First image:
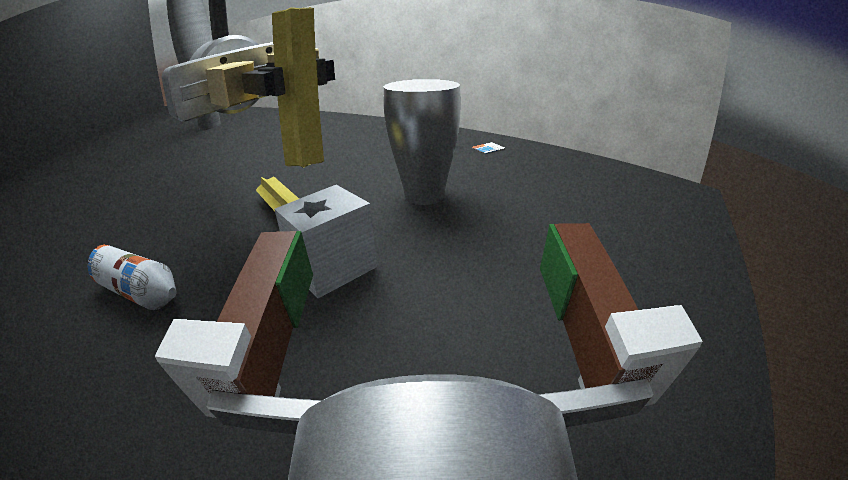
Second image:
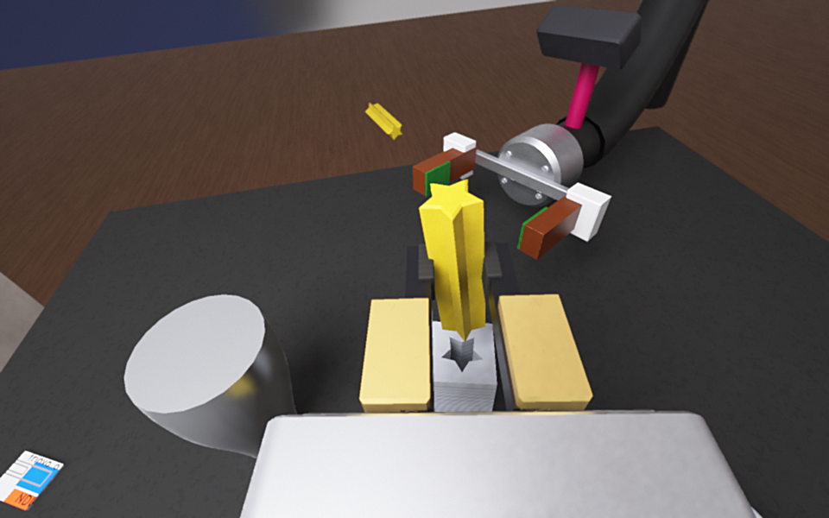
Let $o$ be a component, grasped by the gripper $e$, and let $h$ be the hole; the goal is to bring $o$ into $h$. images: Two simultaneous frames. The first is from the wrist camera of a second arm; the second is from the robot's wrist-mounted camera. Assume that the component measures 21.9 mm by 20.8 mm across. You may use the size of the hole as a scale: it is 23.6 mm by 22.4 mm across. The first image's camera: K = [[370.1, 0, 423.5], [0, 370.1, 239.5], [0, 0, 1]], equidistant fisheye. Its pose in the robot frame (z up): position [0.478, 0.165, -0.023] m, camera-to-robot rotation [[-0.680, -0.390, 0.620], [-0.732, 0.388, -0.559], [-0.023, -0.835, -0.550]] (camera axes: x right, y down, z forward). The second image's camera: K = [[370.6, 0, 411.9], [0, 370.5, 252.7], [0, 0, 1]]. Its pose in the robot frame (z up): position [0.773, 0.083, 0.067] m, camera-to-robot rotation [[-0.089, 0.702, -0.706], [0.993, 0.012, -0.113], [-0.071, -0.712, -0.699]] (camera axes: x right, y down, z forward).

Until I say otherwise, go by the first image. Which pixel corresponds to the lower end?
(305, 163)
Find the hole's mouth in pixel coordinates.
(313, 207)
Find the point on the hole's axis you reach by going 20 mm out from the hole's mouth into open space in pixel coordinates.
(307, 177)
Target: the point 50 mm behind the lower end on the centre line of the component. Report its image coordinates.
(296, 73)
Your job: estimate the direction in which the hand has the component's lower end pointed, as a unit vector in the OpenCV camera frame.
[0.01, 0.89, 0.46]
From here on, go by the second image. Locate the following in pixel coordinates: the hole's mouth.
(461, 352)
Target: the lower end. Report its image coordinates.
(463, 322)
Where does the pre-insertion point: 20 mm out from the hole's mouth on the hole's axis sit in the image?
(462, 332)
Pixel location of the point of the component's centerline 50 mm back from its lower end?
(456, 260)
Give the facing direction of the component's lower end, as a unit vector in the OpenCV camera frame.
[0.15, 0.66, 0.74]
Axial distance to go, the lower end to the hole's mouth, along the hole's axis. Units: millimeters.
29 mm
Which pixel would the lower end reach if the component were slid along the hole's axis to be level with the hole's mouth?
(461, 352)
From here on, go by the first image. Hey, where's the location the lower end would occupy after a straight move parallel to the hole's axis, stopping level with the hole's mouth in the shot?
(313, 208)
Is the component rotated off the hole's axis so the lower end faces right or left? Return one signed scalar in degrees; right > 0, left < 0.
-2.5
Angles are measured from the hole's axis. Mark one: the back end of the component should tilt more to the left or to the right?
left
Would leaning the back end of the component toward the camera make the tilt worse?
No
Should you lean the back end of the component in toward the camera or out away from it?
toward
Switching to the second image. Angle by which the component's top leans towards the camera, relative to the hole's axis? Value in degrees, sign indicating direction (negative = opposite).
4.3
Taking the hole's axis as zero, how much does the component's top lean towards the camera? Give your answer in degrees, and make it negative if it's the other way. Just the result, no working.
4.3
